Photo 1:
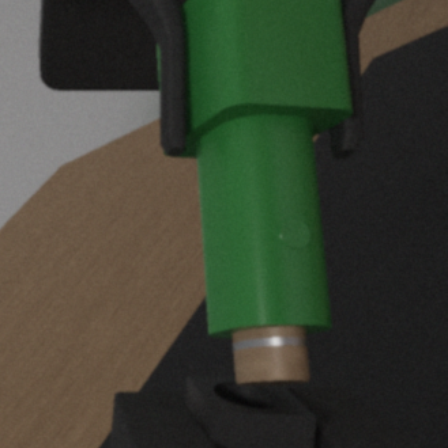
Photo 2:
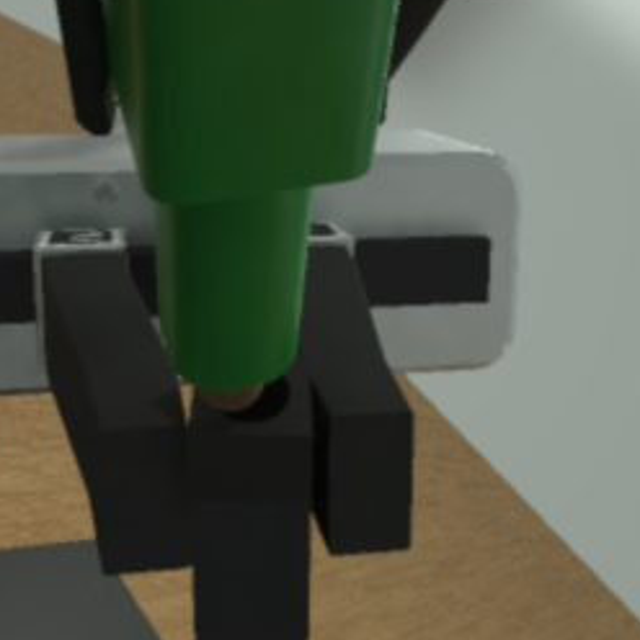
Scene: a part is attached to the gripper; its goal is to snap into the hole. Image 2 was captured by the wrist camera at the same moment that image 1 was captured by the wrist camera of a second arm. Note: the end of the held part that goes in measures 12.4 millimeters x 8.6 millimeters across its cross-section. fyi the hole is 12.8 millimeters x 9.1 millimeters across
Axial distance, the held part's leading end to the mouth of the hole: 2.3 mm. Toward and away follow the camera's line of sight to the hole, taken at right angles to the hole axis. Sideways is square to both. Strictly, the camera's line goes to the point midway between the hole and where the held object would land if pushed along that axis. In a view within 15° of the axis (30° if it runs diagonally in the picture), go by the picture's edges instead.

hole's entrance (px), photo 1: (247, 394)
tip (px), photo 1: (272, 383)
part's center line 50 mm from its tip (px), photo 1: (245, 65)
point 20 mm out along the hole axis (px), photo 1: (257, 261)
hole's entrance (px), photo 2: (251, 391)
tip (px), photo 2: (225, 369)
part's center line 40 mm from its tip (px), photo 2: (233, 89)
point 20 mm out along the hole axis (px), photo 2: (249, 233)
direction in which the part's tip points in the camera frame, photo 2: [-0.05, 0.73, 0.68]
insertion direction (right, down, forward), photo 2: [0.00, 0.93, 0.38]
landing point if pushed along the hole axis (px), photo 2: (225, 386)
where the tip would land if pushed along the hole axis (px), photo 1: (270, 398)

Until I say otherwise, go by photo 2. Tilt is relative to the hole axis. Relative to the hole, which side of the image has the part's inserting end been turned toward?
Left

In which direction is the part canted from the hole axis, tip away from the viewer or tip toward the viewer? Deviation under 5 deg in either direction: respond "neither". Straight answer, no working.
away

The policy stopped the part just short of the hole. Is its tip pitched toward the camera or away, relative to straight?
Its tip is pitched away from the camera.

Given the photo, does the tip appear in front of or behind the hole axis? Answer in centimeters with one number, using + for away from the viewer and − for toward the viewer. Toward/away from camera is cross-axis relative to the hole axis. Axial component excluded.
0.12

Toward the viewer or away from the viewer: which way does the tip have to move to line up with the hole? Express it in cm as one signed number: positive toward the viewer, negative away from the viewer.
0.12

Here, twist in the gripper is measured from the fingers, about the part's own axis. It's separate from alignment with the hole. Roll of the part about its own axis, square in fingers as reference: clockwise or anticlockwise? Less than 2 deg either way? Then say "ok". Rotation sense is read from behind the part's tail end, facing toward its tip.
anticlockwise

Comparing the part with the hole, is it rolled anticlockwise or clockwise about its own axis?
anticlockwise
